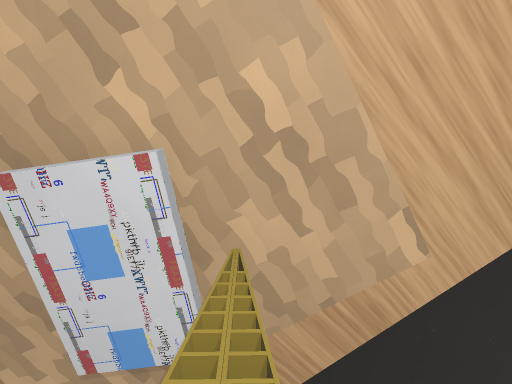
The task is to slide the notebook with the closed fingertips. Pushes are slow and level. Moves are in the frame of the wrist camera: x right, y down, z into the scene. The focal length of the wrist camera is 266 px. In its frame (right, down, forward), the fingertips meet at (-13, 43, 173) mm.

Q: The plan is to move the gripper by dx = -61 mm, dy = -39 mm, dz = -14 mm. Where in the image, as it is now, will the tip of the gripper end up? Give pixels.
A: (132, 198)

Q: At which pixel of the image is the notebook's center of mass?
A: (116, 273)

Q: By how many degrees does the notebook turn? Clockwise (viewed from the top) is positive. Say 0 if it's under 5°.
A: -17
